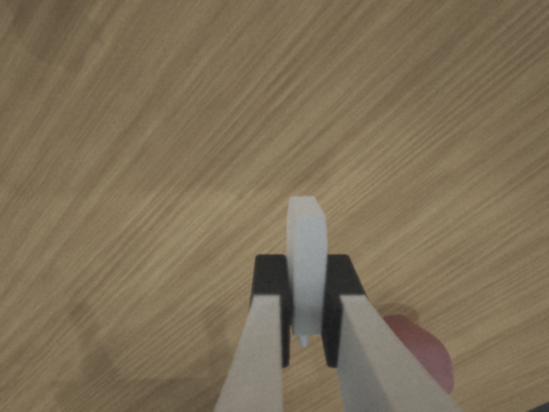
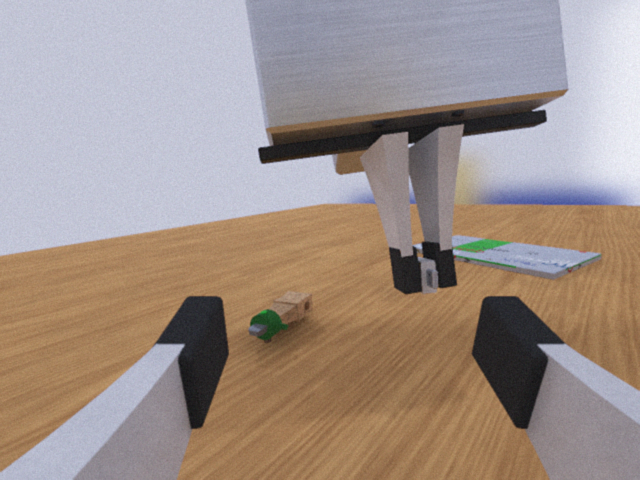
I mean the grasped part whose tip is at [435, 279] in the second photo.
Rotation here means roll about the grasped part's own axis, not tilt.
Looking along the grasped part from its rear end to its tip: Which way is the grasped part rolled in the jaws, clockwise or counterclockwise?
counterclockwise

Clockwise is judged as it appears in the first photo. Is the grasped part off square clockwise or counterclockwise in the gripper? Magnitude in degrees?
counterclockwise, 4°
